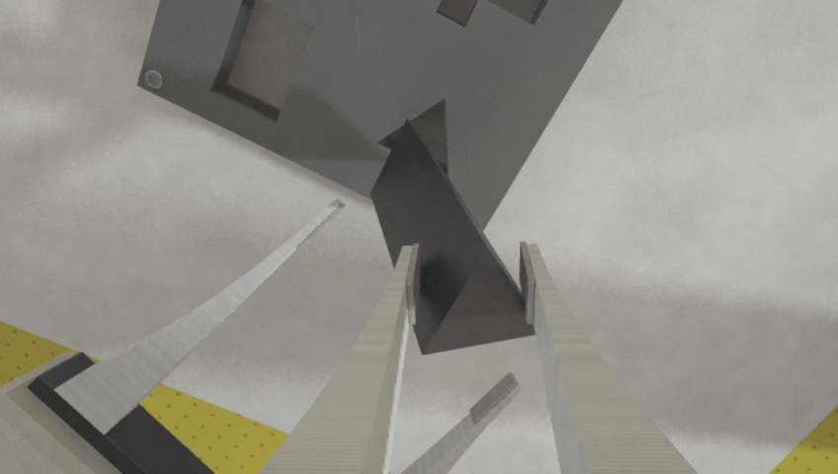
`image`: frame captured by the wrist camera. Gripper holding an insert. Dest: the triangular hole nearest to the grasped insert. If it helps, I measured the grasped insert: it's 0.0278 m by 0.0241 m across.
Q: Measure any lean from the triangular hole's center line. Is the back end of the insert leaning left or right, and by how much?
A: Right, 17°

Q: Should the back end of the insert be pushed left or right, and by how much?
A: Left, 17°

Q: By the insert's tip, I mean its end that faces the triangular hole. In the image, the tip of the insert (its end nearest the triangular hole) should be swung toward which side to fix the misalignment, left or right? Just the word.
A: right

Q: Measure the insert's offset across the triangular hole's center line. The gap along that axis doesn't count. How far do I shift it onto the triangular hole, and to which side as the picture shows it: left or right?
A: 2 mm to the right

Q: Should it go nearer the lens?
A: Yes

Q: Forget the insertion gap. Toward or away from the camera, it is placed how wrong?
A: Too far away from the camera

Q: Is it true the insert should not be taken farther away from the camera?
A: Yes

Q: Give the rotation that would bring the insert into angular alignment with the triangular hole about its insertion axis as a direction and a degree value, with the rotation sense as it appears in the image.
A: clockwise 29 deg

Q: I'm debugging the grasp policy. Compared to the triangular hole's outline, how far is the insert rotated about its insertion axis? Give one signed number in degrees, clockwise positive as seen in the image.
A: -29°

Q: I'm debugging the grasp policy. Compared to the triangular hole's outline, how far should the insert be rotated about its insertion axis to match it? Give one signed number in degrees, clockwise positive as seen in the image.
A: 29°
